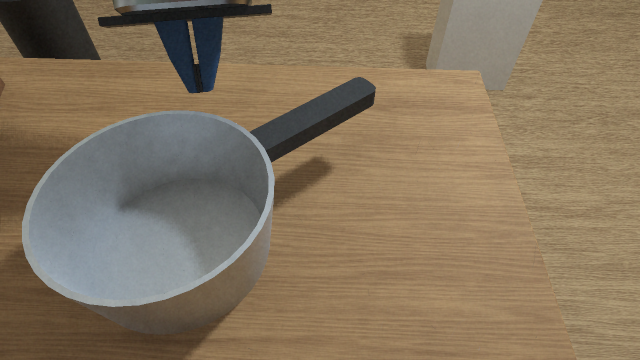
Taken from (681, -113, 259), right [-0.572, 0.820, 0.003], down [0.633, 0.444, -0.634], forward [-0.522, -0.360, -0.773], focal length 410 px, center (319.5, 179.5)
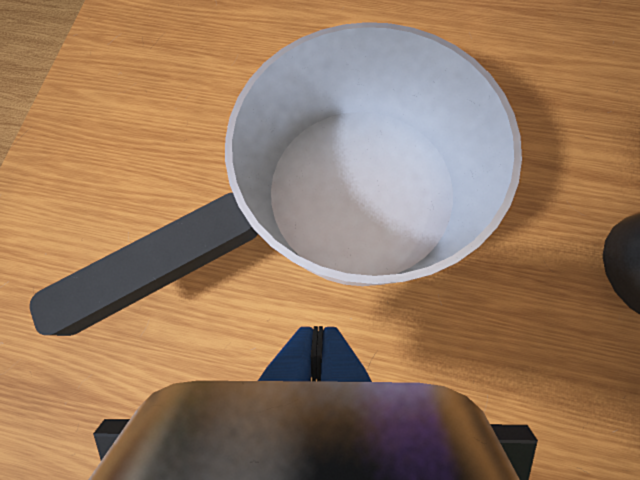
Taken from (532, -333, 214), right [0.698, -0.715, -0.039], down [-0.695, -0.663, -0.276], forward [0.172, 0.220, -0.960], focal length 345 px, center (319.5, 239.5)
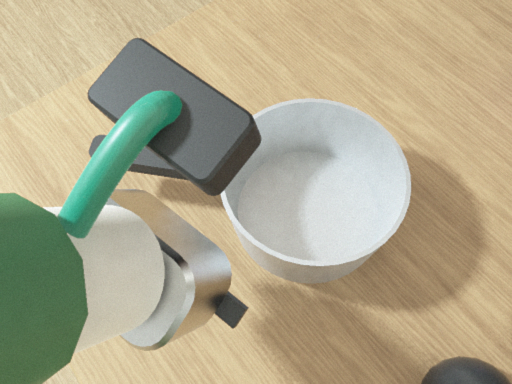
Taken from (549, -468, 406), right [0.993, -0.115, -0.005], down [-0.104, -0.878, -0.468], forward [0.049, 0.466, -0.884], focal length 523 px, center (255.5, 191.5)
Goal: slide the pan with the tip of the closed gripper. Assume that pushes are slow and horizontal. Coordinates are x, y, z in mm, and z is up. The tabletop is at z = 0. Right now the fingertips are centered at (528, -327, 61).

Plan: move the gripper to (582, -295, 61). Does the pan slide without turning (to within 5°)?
Yes

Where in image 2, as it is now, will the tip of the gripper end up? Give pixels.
(349, 204)
